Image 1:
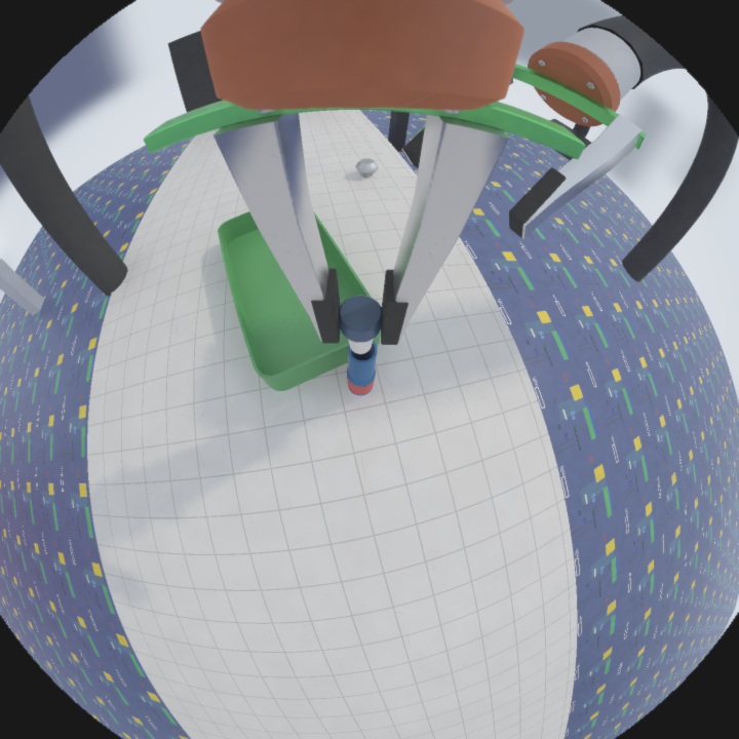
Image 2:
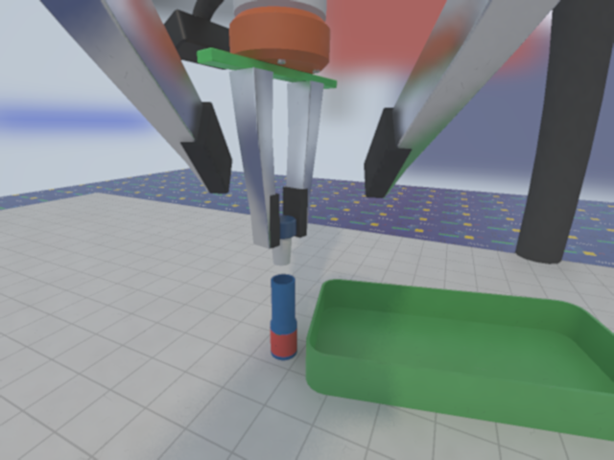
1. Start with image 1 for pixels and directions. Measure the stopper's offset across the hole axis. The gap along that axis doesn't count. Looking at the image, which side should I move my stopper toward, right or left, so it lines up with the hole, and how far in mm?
Right, 1.4 mm

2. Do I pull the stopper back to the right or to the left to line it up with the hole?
right

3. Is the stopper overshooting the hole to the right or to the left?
left

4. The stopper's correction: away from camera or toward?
Away from the camera.

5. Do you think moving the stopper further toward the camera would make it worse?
Yes

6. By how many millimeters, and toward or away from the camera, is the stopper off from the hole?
2.8 mm toward the camera.
